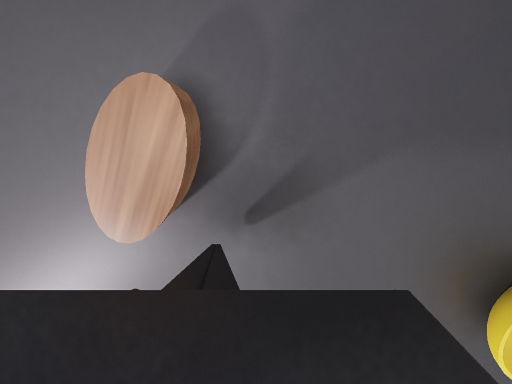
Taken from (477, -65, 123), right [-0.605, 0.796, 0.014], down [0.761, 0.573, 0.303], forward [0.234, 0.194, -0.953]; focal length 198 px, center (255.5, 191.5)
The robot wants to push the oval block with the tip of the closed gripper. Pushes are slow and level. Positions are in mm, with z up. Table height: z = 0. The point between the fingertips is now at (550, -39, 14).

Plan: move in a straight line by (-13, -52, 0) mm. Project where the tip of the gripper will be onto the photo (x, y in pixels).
(153, 186)

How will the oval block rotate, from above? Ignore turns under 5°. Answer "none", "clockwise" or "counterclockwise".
clockwise
